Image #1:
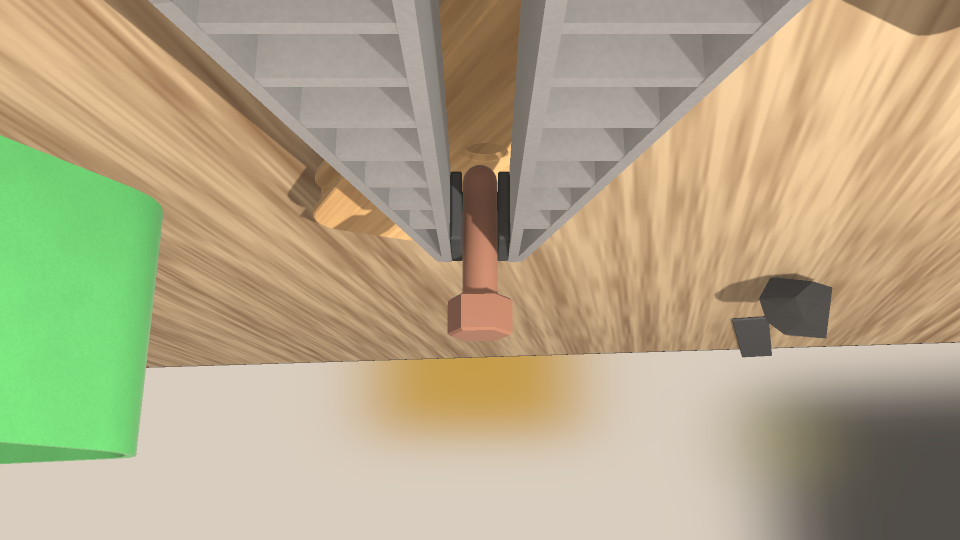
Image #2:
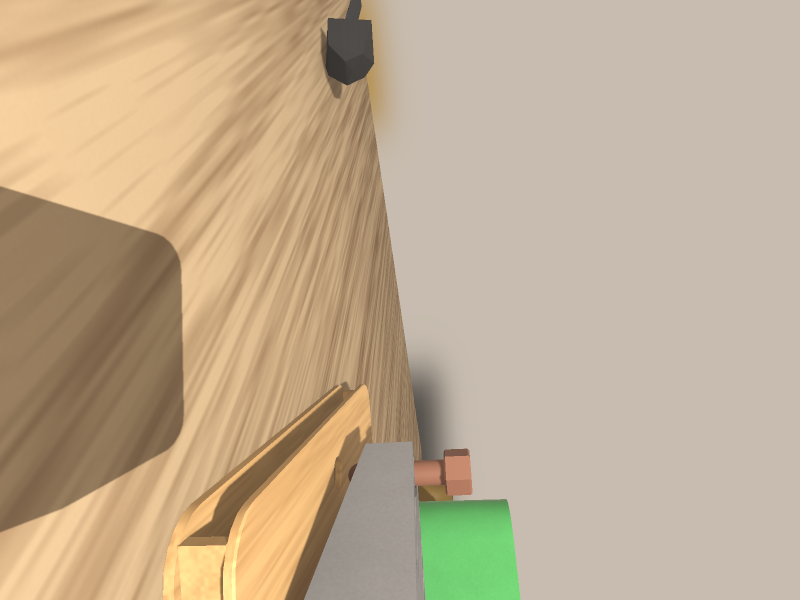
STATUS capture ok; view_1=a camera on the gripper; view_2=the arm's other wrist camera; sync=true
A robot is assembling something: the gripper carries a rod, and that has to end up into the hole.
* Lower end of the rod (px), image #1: (480, 166)
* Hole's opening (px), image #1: (485, 153)
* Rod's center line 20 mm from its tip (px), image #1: (480, 258)
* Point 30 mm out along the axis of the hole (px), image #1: (484, 292)
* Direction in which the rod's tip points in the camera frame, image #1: [0.00, -0.96, 0.28]
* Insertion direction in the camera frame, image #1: [0.00, -0.96, 0.28]
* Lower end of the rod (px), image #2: (348, 475)
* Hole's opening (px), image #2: (338, 473)
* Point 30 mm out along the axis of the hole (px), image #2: (440, 469)
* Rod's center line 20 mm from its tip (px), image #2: (416, 473)
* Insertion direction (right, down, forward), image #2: [-0.99, 0.07, 0.10]
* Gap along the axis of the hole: 3.1 mm
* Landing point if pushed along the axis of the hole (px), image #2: (338, 475)
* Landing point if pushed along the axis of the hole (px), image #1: (480, 152)
